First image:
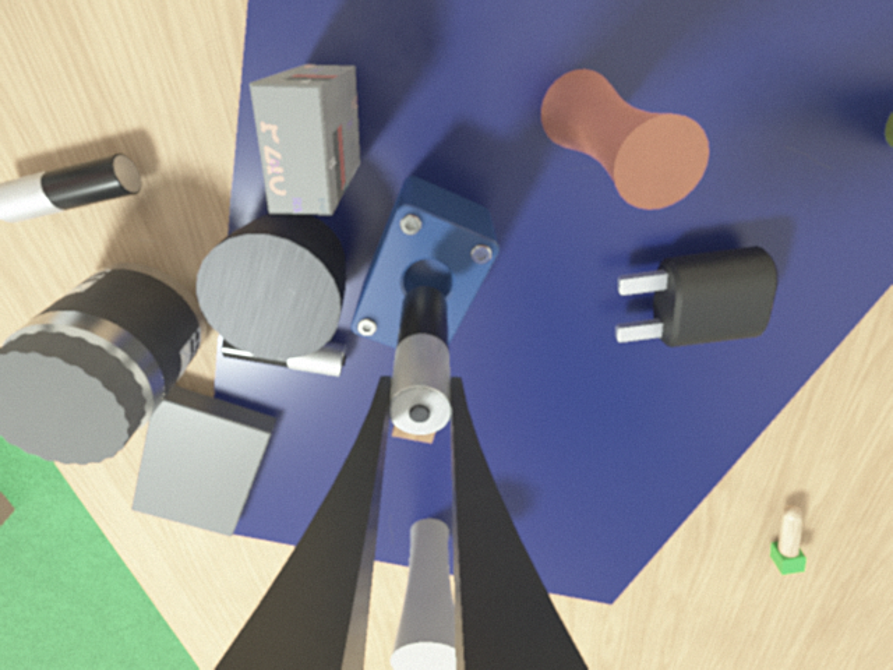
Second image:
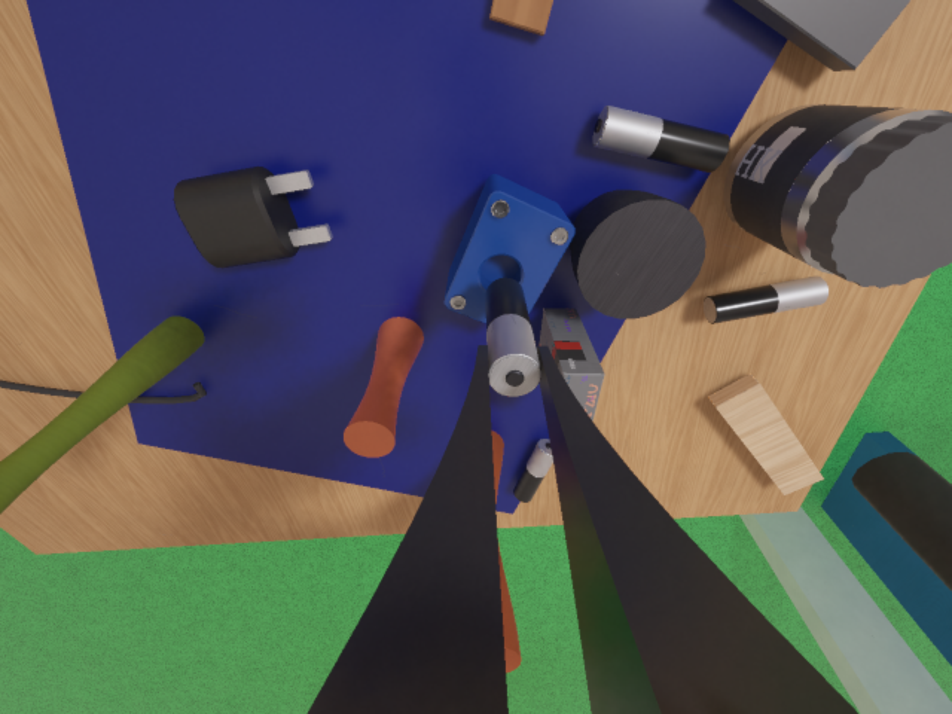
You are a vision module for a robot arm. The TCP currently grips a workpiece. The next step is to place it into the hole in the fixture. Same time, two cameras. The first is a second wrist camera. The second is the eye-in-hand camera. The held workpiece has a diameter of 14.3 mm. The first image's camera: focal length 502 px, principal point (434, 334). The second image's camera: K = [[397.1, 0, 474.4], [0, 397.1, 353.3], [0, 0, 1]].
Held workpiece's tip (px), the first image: (424, 306)
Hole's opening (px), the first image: (427, 283)
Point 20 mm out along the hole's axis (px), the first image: (426, 312)
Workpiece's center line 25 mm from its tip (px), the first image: (422, 350)
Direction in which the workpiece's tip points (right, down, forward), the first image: [0.01, -0.53, 0.85]
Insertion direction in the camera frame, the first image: [0.01, -0.53, 0.85]
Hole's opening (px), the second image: (500, 276)
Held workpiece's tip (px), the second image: (504, 295)
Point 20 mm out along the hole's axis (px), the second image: (503, 298)
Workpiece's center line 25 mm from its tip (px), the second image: (508, 329)
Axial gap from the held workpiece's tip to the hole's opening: 16.6 mm
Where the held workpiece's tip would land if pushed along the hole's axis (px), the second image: (502, 277)
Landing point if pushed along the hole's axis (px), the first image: (425, 282)

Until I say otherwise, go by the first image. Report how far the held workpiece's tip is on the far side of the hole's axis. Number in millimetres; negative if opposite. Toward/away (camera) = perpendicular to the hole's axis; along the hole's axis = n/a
-0.4

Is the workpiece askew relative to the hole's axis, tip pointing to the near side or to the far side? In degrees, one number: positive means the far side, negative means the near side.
+0.1
